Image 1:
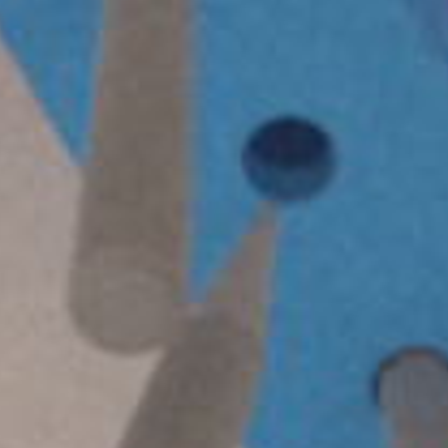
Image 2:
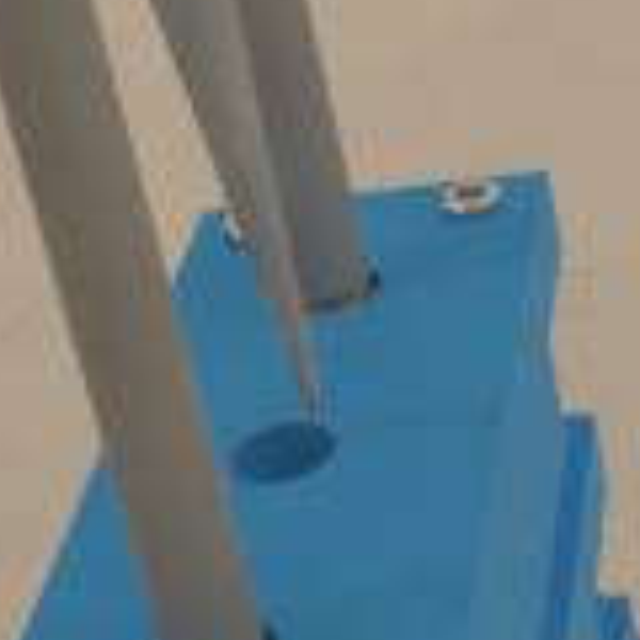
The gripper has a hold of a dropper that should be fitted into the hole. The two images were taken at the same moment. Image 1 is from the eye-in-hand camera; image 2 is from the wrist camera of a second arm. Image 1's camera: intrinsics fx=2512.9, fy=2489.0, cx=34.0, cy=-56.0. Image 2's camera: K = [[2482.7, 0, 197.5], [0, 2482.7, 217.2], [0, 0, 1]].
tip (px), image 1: (272, 203)
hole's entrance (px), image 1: (289, 160)
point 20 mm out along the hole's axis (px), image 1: (298, 263)
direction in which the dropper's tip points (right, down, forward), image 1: [0.18, -0.13, 0.98]
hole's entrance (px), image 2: (282, 452)
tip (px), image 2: (317, 412)
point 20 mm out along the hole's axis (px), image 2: (216, 199)
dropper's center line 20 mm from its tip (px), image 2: (250, 189)
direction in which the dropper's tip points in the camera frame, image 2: [0.25, 0.76, 0.60]
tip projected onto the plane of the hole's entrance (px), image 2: (322, 433)
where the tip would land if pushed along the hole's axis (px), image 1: (272, 194)
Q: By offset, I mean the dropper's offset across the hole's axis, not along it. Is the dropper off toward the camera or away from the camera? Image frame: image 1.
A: away from the camera
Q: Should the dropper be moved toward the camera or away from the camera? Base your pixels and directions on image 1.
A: toward the camera
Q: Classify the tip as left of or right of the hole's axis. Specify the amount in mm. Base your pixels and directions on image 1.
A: 1.5 mm left
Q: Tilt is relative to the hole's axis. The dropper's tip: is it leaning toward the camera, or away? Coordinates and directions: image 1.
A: away
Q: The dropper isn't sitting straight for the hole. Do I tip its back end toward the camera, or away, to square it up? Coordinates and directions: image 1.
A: Away
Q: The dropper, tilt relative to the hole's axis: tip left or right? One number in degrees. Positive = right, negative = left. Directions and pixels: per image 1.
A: 6
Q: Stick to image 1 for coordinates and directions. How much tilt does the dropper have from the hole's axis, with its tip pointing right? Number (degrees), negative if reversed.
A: 6
